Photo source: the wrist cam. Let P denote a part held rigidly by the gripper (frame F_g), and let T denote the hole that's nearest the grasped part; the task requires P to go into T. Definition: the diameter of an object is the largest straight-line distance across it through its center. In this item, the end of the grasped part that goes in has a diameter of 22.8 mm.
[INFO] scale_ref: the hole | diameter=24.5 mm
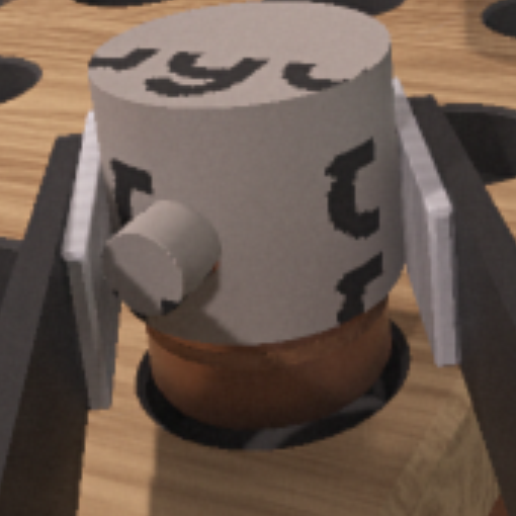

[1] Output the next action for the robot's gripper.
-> It's lined up and straight, so push it straight in.
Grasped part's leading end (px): (272, 358)
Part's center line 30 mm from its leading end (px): (241, 65)
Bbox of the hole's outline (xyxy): [145, 295, 401, 444]
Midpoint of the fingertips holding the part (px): (251, 159)
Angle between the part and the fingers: 90 deg
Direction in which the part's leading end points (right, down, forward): [0.07, 0.94, 0.34]
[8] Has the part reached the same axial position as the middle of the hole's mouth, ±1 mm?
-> Yes
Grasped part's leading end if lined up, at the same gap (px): (272, 358)
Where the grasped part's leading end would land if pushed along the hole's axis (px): (273, 362)
